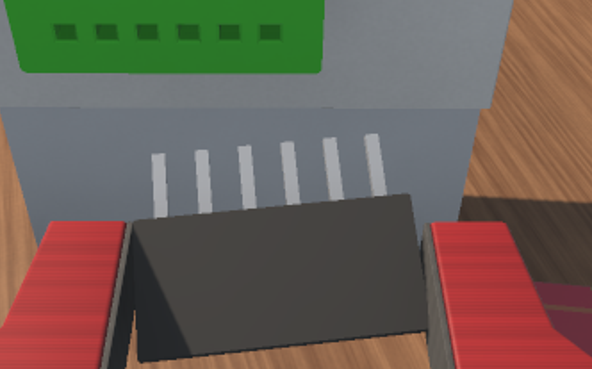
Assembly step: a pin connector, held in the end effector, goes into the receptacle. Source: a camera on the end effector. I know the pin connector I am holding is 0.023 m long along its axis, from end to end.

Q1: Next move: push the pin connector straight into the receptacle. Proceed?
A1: No. Tilt the pin connector's rear end 9.2° to the left and 30.2° toward the viewer, pivoting on its leading end. Shift the pin connector 13.1 mm to the left and 6.8 mm toward the viewer. Then push it straight in.
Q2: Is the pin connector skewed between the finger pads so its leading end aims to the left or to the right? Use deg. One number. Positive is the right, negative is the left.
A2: -6.0
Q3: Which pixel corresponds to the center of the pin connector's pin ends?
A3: (265,145)
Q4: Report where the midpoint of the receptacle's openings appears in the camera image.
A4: (167,33)
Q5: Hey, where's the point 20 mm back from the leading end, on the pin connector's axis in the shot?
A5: (282,322)
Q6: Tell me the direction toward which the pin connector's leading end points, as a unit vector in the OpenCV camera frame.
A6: [-0.10, -0.93, 0.36]
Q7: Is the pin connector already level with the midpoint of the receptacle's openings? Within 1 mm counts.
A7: No
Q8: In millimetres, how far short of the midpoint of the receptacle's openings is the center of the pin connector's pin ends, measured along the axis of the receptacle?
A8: 10.9 mm
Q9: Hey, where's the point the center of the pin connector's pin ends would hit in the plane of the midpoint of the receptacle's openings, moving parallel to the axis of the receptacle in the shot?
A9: (267,83)
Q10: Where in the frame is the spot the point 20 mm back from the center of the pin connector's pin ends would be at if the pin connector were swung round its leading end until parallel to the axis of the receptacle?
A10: (262,291)
